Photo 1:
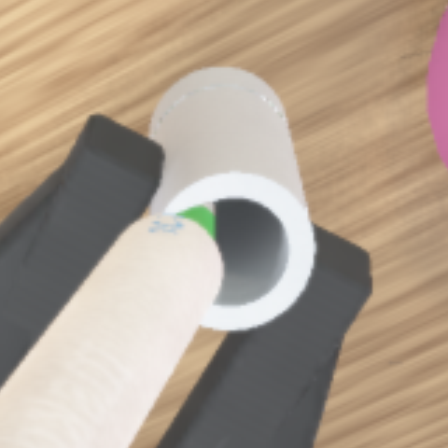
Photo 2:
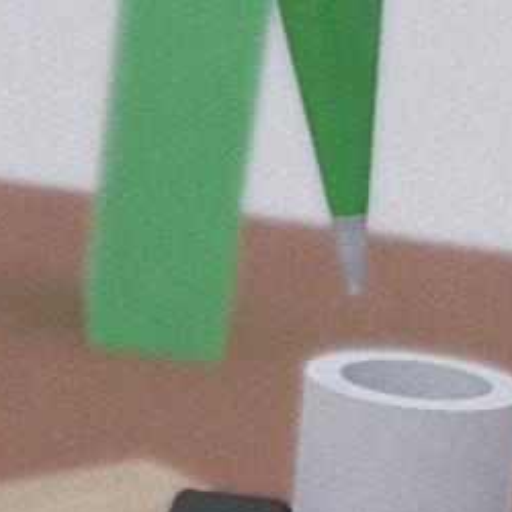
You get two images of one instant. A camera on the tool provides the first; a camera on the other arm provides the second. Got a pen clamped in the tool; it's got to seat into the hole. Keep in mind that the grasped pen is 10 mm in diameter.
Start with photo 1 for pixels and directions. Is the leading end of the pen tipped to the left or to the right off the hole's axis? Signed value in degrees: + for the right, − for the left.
+10

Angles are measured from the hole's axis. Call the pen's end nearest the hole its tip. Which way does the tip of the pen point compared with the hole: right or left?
Right

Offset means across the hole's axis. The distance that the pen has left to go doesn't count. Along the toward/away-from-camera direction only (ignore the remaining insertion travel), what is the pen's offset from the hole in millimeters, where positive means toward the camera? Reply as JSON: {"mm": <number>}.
{"mm": 6.4}

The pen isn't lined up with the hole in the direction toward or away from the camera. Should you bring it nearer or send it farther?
Farther

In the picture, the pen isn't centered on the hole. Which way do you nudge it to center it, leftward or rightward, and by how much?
Rightward, 1.7 mm

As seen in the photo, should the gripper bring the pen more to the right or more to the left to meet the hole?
It should bring it more to the right.

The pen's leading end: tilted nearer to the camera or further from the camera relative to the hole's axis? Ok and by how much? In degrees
4° further

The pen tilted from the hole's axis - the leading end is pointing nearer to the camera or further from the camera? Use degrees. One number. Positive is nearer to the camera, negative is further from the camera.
-4
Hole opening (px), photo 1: [232, 252]
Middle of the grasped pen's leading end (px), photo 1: [208, 206]
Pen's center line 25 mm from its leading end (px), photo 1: [163, 273]
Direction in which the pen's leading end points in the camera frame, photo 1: [0.29, -0.41, 0.86]
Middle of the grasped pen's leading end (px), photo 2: [356, 293]
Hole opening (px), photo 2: [416, 379]
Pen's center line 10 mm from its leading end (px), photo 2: [344, 155]
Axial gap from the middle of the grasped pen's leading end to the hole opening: 4.9 mm
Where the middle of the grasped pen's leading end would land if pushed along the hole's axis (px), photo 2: [349, 357]
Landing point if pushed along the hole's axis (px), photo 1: [207, 192]
